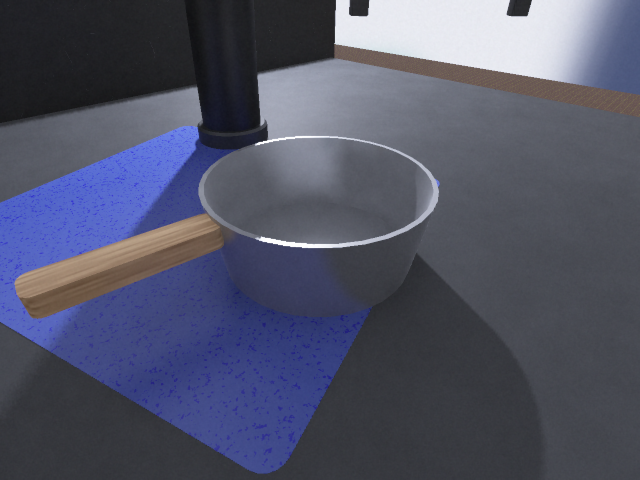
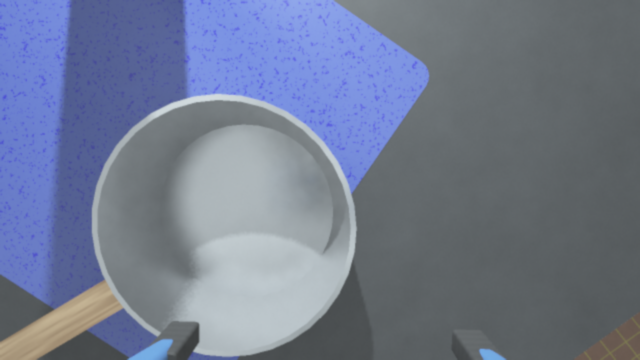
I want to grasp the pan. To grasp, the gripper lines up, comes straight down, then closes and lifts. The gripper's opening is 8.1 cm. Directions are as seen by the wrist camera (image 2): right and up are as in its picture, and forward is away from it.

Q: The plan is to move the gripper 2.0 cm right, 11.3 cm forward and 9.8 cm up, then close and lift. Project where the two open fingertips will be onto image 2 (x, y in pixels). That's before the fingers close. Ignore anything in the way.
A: (291, 106) and (414, 108)

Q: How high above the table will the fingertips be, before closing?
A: 4.4 cm

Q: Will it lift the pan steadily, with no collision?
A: No.
